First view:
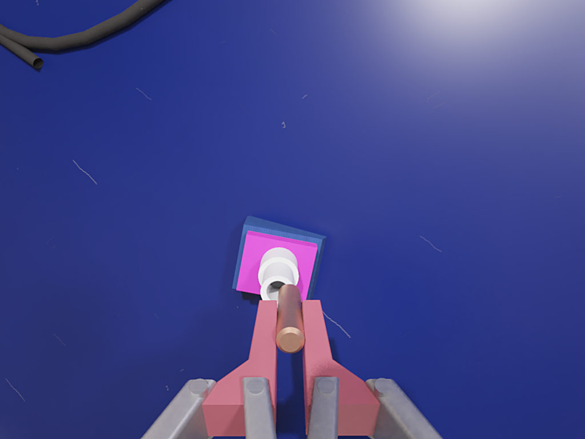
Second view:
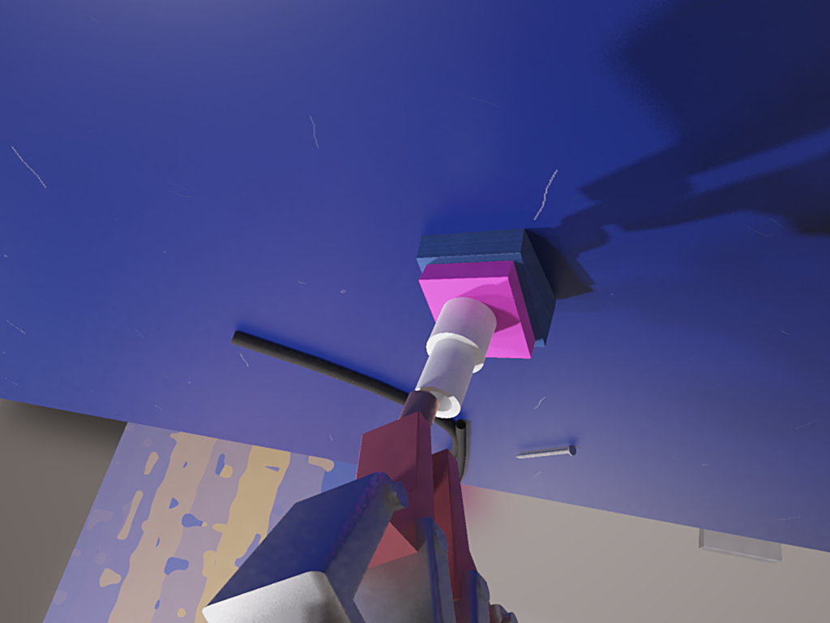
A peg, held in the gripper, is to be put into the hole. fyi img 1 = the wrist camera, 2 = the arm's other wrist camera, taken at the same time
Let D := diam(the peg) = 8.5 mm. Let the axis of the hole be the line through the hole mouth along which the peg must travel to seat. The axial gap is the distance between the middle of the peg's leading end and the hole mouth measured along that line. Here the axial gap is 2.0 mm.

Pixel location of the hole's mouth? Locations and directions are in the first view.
[277, 291]
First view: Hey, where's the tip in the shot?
[289, 293]
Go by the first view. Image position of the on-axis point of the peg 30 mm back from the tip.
[290, 329]
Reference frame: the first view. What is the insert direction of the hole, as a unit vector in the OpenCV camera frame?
[0.00, -0.20, 0.98]
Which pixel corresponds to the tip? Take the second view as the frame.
[425, 397]
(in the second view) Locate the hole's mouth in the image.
[436, 402]
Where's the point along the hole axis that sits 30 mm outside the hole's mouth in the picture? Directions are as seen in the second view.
[397, 502]
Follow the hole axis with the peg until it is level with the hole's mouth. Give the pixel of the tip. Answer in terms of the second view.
[427, 391]
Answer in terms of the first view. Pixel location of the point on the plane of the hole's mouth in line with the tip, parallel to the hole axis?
[289, 291]
